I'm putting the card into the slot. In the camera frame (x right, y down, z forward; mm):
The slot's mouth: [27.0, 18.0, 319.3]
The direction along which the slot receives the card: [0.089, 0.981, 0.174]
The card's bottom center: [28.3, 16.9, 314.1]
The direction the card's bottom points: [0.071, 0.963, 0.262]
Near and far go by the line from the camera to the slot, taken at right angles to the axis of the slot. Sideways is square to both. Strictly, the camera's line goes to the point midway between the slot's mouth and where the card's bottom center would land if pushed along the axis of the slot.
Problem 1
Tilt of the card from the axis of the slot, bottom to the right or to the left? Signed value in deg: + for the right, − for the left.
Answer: -1
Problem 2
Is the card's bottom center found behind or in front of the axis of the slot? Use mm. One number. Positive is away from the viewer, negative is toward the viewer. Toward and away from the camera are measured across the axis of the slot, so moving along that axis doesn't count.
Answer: -4.8
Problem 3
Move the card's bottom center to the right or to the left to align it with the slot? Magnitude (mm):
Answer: Left, 1.8 mm
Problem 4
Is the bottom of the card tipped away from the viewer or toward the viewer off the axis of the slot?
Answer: Away
